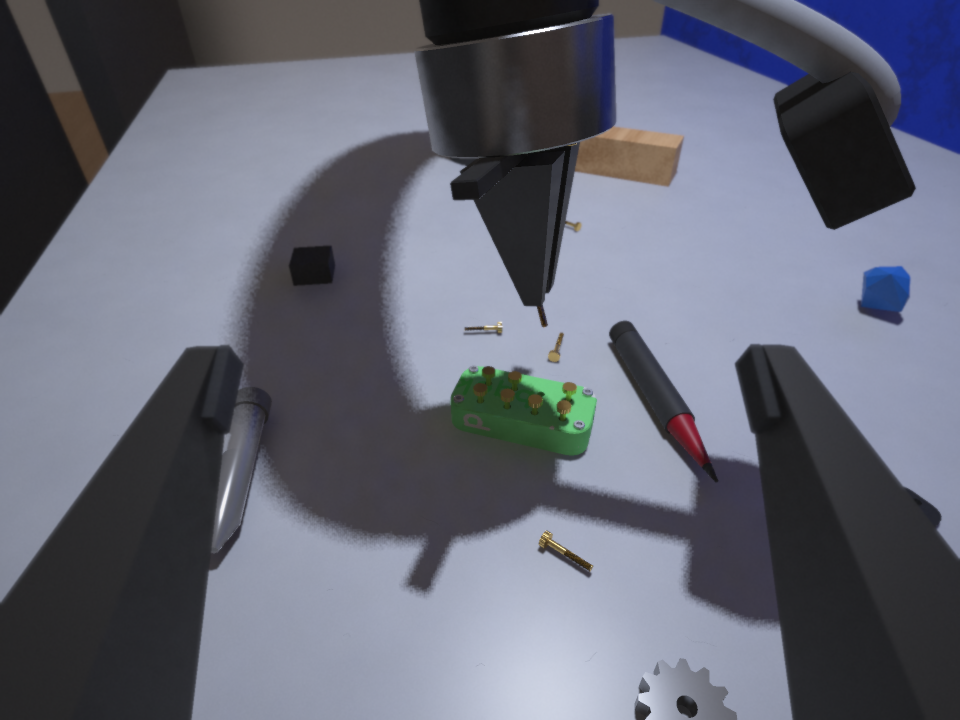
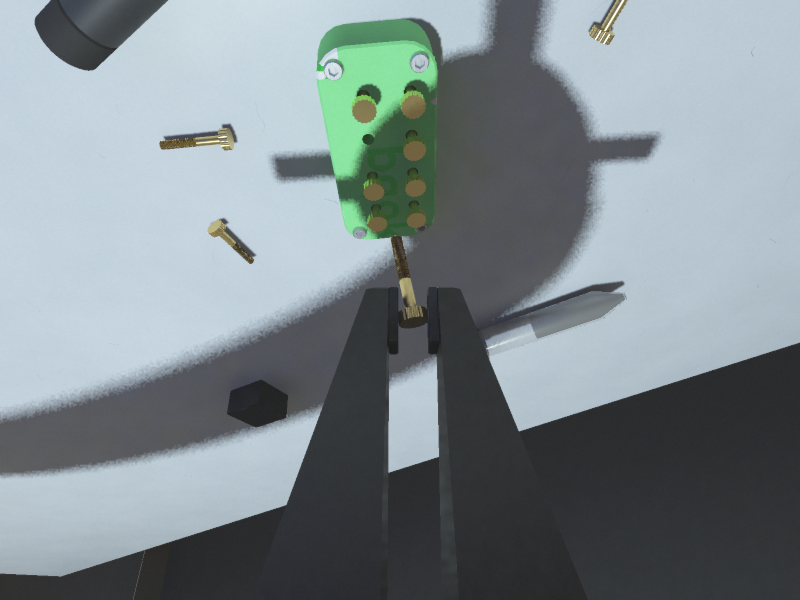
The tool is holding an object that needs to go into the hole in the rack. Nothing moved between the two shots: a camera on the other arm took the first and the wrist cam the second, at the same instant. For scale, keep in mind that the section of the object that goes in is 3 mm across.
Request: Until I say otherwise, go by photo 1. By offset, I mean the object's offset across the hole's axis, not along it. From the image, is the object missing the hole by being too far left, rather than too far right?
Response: Yes

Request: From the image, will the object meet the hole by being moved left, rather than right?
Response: No

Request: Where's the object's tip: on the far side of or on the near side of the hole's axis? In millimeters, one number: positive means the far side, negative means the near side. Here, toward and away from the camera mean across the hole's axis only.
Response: -5

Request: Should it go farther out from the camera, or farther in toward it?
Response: Farther out from the camera, 5 mm.

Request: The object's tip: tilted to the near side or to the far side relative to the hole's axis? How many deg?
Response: 2° to the far side
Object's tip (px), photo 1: x=544, y=325
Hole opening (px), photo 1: x=541, y=394
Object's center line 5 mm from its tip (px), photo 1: x=542, y=316
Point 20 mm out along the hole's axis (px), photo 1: x=543, y=364
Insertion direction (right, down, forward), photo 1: [0.02, 0.77, 0.64]
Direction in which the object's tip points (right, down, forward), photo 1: [0.27, 0.74, 0.61]
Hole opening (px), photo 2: x=368, y=139
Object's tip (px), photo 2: x=396, y=238
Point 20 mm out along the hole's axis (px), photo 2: x=371, y=176
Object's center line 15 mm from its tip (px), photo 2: x=407, y=289
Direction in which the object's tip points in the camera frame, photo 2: [-0.18, -0.89, 0.41]
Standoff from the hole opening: 47 mm
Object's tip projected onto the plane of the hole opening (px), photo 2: x=383, y=137
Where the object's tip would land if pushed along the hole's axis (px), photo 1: x=538, y=400
